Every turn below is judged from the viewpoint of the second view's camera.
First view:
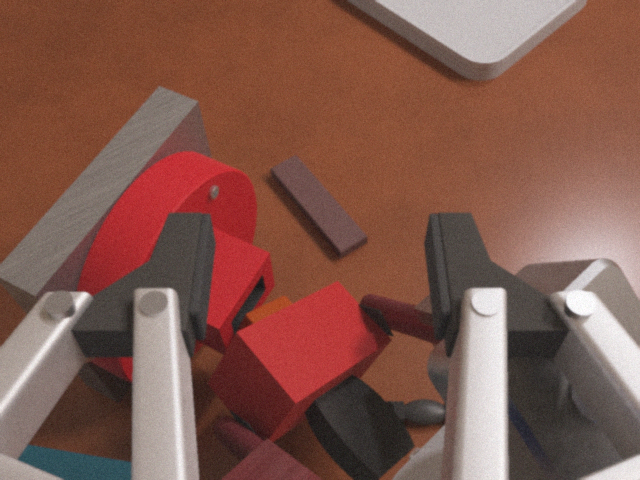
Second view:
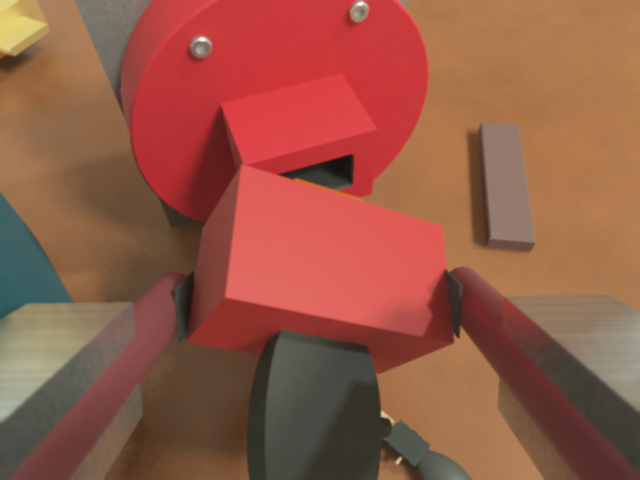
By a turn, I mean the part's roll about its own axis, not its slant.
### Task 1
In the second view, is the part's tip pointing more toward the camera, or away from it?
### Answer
Away
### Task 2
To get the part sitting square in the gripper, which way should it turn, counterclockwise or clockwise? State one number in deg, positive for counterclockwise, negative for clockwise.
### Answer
27
